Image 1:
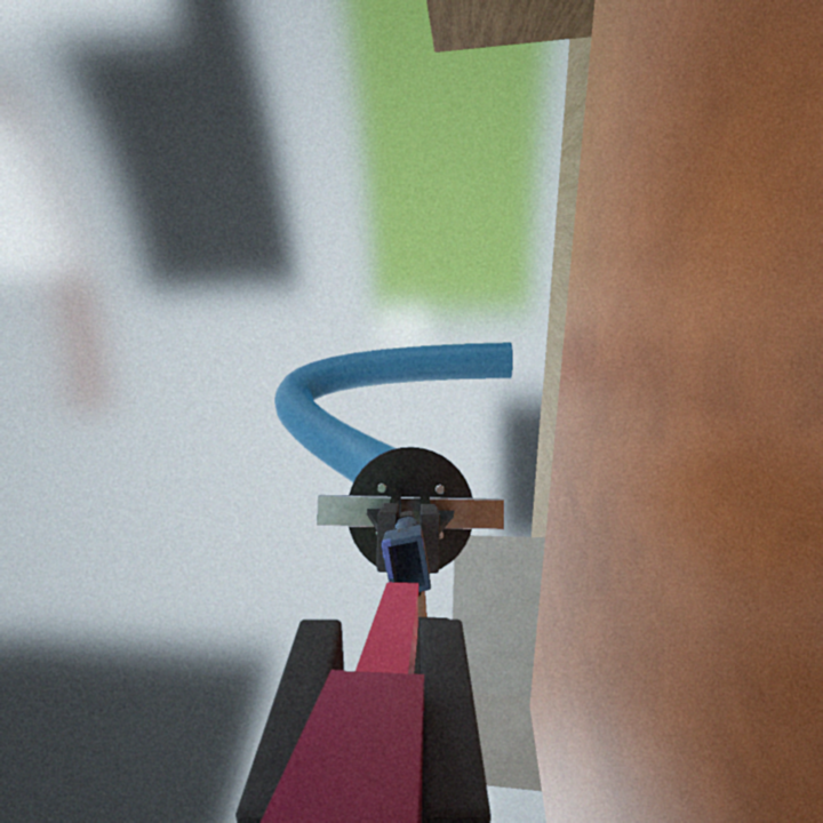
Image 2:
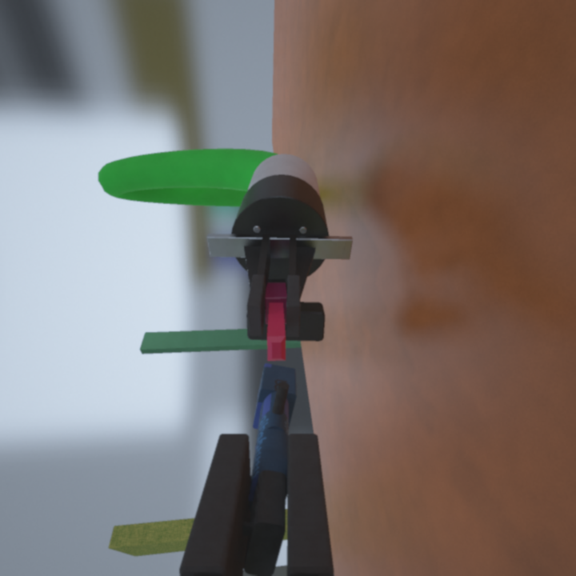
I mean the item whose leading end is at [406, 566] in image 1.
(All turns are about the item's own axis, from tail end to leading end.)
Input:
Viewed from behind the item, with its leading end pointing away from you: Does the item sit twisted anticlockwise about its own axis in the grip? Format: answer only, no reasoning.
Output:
No

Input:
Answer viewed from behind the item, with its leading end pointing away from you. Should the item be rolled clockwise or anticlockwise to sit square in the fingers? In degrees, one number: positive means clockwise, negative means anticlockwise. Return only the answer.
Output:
-12

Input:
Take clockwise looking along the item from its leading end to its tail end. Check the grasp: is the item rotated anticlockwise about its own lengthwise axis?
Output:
Yes

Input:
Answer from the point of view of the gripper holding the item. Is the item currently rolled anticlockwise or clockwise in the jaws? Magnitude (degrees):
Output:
Clockwise, 12°

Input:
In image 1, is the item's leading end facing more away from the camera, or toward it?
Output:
Toward
